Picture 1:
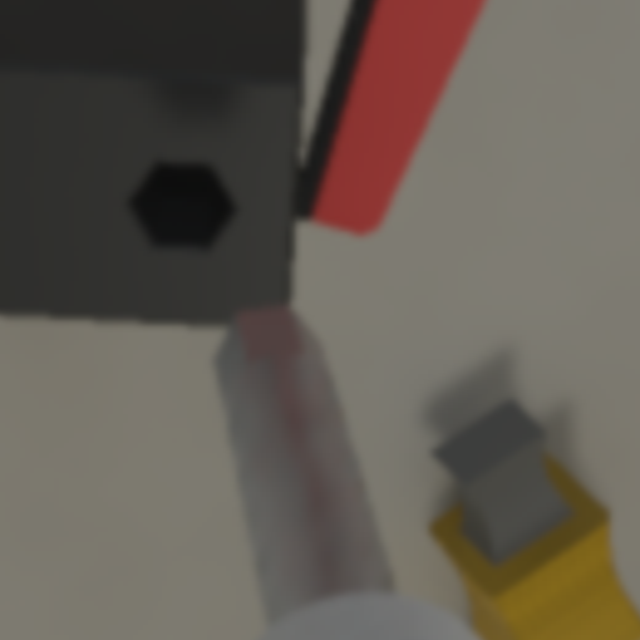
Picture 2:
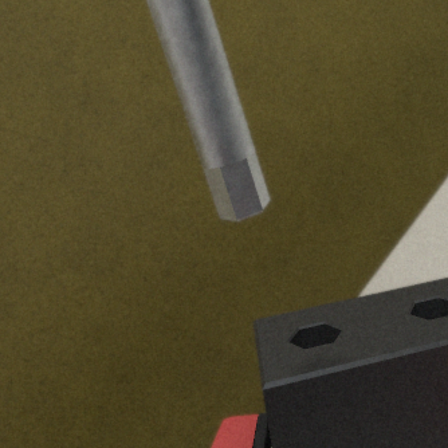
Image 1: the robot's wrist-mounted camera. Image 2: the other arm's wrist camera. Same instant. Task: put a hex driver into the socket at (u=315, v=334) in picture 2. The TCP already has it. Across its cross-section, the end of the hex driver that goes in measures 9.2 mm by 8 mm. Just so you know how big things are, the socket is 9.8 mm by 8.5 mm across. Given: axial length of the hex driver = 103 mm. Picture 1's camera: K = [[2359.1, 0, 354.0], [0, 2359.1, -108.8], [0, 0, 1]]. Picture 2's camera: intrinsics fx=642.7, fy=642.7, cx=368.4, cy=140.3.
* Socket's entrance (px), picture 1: [182, 207]
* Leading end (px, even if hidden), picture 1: [266, 348]
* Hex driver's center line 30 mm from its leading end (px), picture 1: [314, 538]
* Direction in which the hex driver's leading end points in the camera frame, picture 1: [-0.15, -0.27, 0.95]
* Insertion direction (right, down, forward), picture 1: [-0.01, -0.32, 0.95]
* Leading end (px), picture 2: [246, 211]
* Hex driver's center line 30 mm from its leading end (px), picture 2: [192, 43]
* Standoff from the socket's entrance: 25.0 mm
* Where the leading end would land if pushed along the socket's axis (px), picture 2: [268, 344]
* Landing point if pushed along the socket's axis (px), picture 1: [273, 215]
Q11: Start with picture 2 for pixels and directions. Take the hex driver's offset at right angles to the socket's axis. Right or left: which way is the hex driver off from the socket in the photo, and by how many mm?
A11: Left, 8.6 mm
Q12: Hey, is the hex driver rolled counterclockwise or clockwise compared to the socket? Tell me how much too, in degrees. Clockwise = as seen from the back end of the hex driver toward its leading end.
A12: Counterclockwise, 8 degrees
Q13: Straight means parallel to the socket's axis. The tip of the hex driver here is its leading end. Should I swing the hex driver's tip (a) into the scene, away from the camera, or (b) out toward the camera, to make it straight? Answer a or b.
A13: b
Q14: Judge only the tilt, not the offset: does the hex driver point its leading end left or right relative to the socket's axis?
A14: Right
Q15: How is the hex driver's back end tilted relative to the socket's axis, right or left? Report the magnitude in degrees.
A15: Left, 8 degrees
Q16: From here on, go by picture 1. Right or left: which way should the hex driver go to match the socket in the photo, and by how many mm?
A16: Left, 8.6 mm
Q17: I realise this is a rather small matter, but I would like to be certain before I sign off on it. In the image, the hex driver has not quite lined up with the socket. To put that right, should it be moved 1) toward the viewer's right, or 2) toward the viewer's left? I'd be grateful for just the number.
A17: 2
